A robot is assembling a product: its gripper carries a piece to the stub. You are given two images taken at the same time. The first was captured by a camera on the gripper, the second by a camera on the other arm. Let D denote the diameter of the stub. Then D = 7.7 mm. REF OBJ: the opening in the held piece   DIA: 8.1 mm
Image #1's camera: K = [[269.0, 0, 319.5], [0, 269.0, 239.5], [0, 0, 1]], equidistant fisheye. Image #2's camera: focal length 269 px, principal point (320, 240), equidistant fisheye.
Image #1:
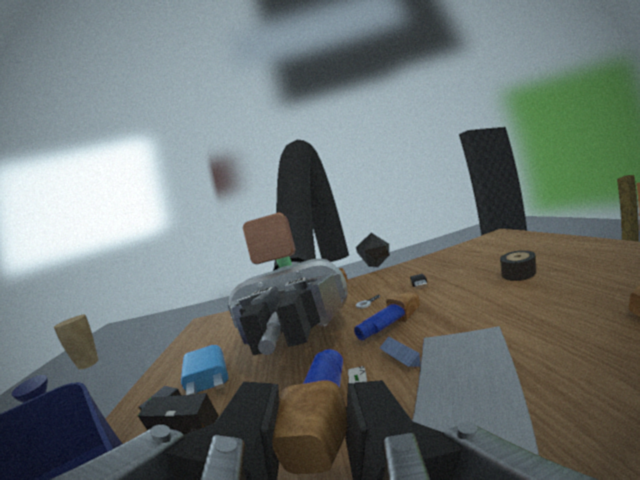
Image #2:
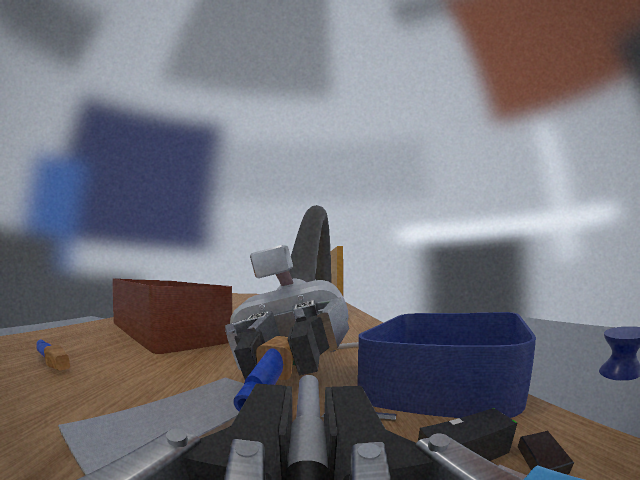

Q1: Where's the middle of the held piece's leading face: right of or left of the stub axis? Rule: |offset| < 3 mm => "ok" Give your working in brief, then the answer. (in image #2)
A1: Leading end at (246, 405), stub at (308, 383)
Gap along the axis ≈ 1.2 mm
Pushed straight on, it lands at (245, 407)
Its miss has a component of 56.4 px left
Scale that way ≈ 2.44 px/mm
Offset = 56.4 / 2.44 = 23.1 mm
Answer: left
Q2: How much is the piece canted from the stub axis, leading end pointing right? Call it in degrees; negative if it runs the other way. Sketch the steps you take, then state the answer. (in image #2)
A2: Leading end at (246, 405)
50 mm back along its center line: (277, 357)
If it were straight, that would be at (264, 361)
The difference has a component of 12.1 px right
At about 1.69 px/mm, that's 12.1 / 1.69 = 7.2 mm
Its tail end leans asin(7.2 / 50) = 8° that way, so its leading end points left
Answer: -8
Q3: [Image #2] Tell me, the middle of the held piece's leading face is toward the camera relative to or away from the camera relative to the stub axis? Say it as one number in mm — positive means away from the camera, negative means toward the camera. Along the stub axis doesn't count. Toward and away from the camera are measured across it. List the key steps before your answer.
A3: Image #2: leading end at (246, 405), stub at (308, 383)
Image #1: leading end at (330, 361), stub at (266, 347)
Let g be the gap along the axis, d the offset away from image #2's camera, and s the offset to the right in image #2
s ≈ -23.1 mm
In image #2 it looks -12.2 mm out along the axis: 0.49 g - 0.85 d - 0.18 s = -12.2
In image #1 it looks -5.1 mm out along the axis: 0.41 g + 0.56 d + 0.72 s = -5.1
Solving: g = 1.0 mm, d = 19.8 mm
Answer: 19.8
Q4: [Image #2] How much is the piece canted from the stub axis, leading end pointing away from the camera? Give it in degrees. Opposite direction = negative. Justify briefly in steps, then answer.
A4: Leading end at (246, 405)
50 mm back along its center line: (277, 357)
If it were straight, that would be at (264, 361)
The difference has a component of 7.4 px toward the camera
At about 1.47 px/mm, that's 7.4 / 1.47 = 5.0 mm
Its tail end leans asin(5.0 / 50) = 6° that way, so its leading end points away from the camera
Answer: 6
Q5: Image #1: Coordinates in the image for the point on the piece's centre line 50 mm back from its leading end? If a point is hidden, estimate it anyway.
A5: (311, 423)
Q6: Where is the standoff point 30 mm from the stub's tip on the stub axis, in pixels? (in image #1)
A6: (253, 376)
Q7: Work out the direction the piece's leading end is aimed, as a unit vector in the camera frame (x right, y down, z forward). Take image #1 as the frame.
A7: [0.14, 0.03, 0.99]
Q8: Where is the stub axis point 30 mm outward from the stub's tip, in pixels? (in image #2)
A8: (309, 354)
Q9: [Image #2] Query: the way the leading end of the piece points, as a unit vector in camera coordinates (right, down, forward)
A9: [-0.13, 0.04, -0.99]
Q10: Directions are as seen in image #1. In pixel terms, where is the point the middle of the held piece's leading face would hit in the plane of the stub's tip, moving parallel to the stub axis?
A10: (329, 360)
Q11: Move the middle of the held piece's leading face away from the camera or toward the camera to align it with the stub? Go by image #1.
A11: toward
